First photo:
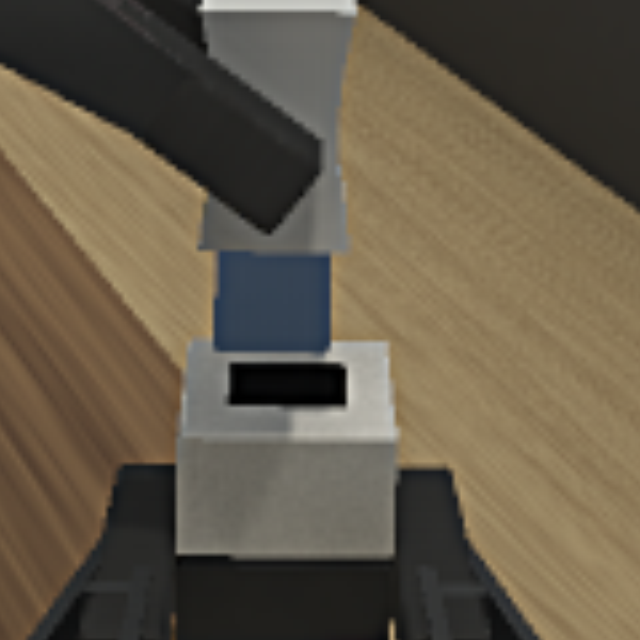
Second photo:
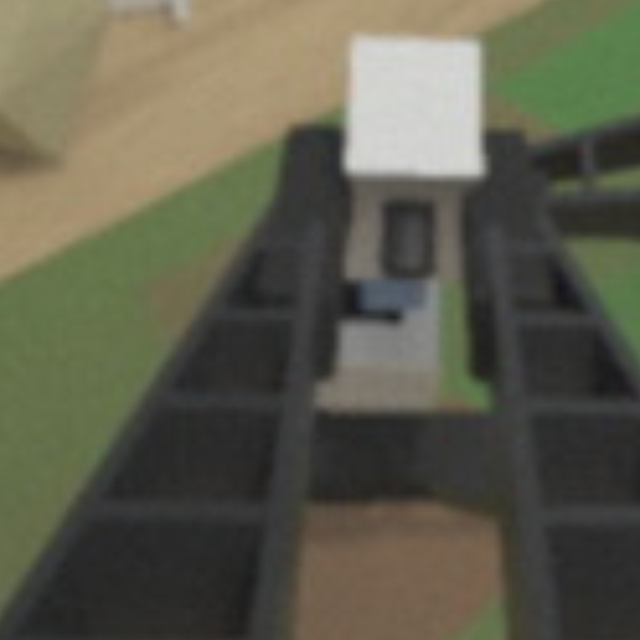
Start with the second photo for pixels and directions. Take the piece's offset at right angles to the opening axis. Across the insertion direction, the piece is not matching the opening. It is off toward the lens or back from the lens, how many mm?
Toward the lens, 1 mm.
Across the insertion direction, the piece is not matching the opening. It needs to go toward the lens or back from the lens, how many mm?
Back from the lens, 1 mm.
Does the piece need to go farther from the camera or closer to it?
Farther from the camera, by 1 mm.
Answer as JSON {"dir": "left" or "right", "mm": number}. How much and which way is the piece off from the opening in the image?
{"dir": "right", "mm": 2}
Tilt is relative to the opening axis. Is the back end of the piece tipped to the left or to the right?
left
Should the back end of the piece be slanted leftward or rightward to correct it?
It should be slanted rightward.
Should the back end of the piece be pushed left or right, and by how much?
Right, 2°
